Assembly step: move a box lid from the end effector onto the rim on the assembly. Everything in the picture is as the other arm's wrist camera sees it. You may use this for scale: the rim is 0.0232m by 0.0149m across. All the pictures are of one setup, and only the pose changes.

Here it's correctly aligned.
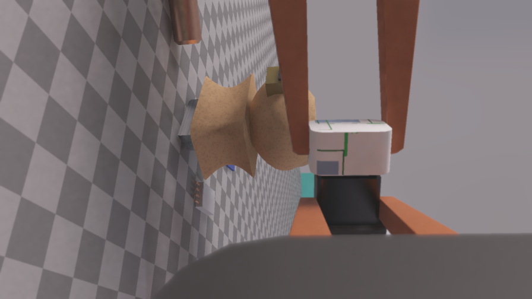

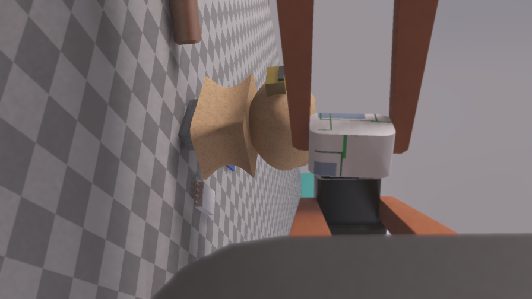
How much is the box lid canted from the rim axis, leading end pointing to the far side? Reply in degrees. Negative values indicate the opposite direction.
+9
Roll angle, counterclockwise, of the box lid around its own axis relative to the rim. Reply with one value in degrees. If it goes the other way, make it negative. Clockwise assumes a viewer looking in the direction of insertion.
-6
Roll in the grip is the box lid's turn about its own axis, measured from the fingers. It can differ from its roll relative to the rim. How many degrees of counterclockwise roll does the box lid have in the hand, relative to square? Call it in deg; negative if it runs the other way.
0
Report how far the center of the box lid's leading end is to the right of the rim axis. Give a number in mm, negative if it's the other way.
+0.3
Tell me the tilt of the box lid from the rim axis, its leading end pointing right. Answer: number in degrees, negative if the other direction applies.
-2
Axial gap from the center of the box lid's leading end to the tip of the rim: 4.8 mm

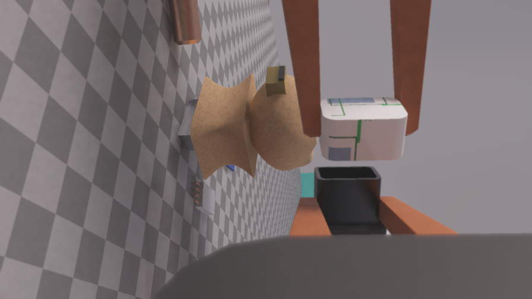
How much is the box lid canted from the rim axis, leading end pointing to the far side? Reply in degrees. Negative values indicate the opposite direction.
+11
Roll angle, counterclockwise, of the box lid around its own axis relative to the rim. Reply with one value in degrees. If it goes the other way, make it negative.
-1
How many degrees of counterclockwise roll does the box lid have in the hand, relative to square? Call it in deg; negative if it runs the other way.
-1
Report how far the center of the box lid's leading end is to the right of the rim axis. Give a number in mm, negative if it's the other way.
+4.2
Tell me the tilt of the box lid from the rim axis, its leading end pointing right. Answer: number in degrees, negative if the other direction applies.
-1
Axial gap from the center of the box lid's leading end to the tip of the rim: 9.7 mm

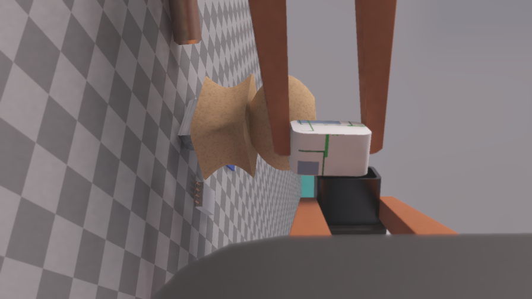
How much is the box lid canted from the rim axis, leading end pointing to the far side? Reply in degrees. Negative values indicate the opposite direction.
+1
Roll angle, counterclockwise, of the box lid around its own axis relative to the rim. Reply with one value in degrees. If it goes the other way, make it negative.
+2
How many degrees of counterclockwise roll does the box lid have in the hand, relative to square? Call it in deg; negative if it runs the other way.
0
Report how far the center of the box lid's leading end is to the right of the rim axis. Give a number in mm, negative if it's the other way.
-7.6
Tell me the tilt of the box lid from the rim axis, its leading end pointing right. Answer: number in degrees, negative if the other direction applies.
-3
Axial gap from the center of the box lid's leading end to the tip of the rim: 0.9 mm
